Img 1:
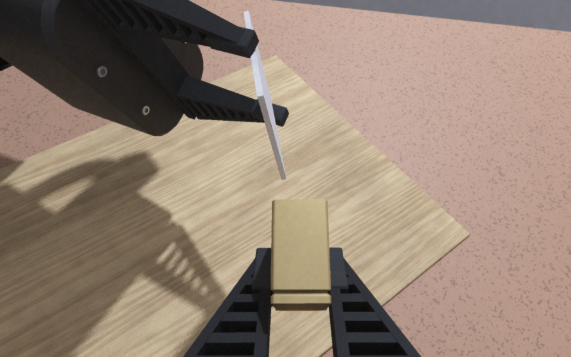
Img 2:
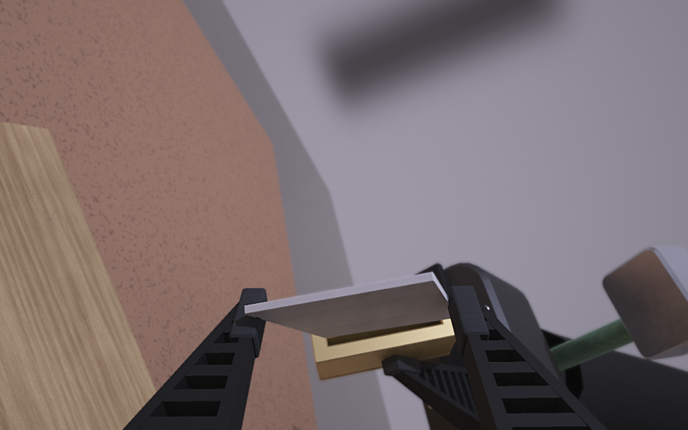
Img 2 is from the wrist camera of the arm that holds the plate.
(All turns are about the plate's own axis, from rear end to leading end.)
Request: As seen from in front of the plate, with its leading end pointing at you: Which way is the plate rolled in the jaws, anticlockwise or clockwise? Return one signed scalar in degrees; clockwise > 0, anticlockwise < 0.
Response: +6
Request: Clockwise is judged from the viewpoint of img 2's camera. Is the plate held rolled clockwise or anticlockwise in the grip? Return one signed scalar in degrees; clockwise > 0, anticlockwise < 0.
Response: -6
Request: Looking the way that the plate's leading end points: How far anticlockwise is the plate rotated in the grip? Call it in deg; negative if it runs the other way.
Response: +6
